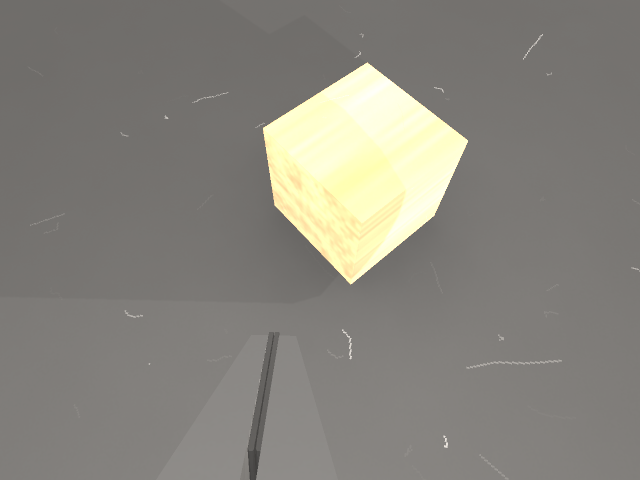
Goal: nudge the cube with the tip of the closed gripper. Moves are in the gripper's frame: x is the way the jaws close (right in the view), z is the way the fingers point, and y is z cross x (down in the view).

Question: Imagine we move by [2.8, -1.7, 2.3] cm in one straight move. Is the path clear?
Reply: Yes

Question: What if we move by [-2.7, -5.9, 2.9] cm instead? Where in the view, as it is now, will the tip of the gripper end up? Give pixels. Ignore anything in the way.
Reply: [164, 73]
